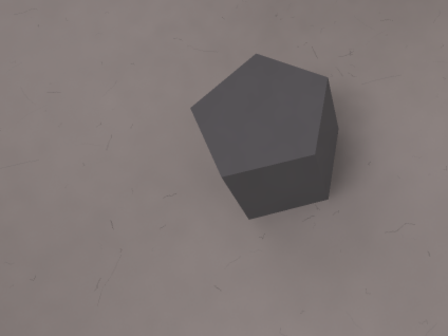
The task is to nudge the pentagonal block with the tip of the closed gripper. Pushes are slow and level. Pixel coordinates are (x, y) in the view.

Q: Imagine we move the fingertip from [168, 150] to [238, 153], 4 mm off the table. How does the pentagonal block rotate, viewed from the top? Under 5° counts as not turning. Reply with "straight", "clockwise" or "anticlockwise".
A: straight

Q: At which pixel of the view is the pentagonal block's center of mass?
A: [273, 137]

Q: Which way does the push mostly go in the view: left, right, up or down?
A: right
